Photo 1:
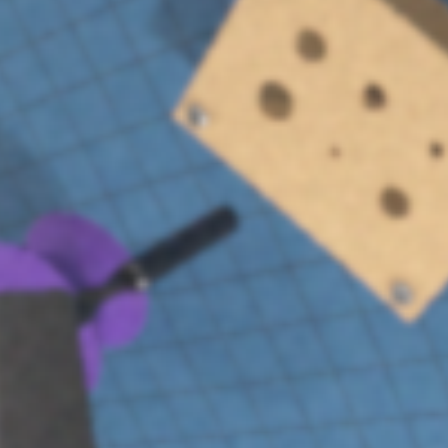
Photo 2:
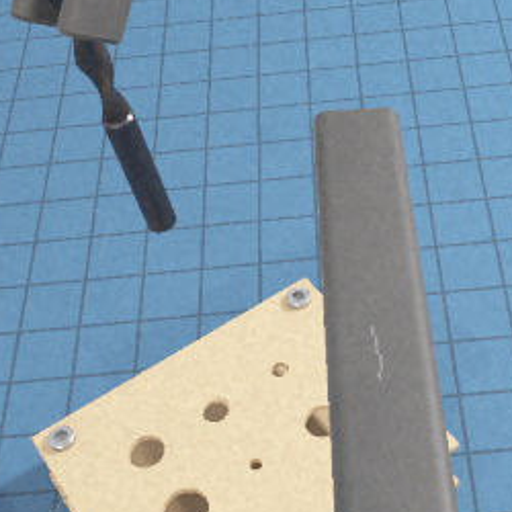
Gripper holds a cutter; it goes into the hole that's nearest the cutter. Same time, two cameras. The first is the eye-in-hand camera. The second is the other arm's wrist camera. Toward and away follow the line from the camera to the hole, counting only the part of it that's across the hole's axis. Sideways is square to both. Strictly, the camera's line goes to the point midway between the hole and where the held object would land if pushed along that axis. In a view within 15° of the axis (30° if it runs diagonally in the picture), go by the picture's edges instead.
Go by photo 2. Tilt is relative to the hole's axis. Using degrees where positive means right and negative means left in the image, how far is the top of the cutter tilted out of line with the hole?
-5.3°
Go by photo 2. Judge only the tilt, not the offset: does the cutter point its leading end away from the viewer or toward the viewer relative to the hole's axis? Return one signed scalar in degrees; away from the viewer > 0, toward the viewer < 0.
+0.3
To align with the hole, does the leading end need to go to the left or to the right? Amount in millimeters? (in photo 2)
0 mm
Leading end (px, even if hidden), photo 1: [228, 217]
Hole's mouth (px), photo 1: [372, 97]
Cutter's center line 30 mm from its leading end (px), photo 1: [123, 282]
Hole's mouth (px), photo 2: [214, 409]
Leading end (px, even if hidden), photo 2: [162, 223]
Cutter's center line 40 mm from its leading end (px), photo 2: [95, 65]
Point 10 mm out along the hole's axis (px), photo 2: [207, 383]
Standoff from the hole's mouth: 62 mm
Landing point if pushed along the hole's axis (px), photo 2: [214, 409]
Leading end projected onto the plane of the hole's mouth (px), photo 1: [372, 97]
